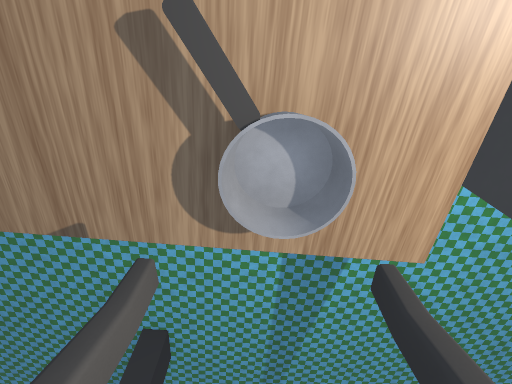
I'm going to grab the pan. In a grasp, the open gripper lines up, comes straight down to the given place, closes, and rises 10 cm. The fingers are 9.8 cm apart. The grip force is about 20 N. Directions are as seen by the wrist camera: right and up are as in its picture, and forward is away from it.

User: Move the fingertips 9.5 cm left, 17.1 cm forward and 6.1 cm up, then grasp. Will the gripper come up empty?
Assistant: Yes
